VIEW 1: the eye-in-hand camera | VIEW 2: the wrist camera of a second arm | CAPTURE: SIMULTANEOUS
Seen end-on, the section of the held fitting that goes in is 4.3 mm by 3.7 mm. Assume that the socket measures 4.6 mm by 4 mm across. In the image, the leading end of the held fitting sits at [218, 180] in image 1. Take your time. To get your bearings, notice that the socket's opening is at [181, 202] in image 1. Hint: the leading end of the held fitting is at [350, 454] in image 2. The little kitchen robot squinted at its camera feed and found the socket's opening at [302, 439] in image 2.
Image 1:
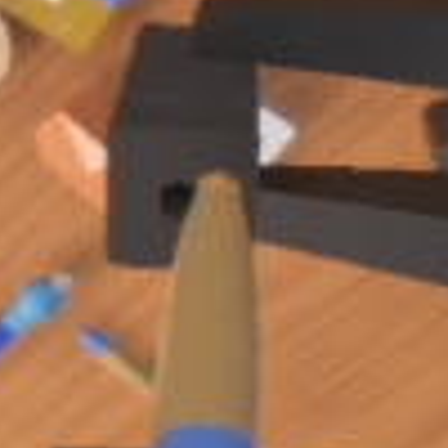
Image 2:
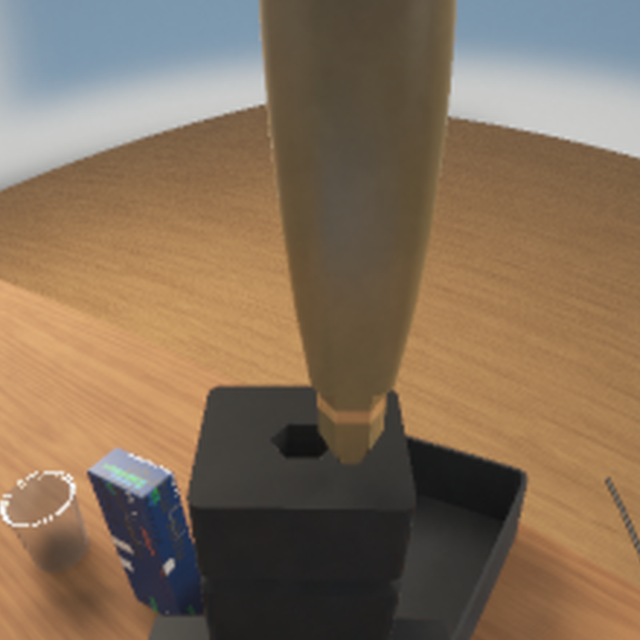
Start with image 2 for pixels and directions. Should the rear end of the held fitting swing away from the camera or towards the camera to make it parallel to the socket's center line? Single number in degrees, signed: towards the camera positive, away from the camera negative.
0
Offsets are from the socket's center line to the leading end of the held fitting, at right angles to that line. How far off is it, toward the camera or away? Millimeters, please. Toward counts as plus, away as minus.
+3 mm
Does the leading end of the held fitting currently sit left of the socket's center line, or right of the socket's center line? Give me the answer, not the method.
right
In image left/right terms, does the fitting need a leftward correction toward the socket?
Yes
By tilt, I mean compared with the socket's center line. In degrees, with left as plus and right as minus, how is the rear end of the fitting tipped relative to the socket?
+2°
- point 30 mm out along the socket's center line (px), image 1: [159, 392]
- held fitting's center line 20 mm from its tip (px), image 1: [212, 299]
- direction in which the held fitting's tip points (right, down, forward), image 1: [0.06, -0.60, 0.80]
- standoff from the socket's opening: 1 mm
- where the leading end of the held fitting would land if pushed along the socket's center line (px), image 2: [348, 471]
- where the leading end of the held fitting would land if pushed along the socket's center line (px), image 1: [218, 173]
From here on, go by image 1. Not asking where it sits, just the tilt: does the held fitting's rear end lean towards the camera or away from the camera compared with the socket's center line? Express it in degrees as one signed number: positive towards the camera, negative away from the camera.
-2
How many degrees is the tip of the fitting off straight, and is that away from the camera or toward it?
2°, toward the camera
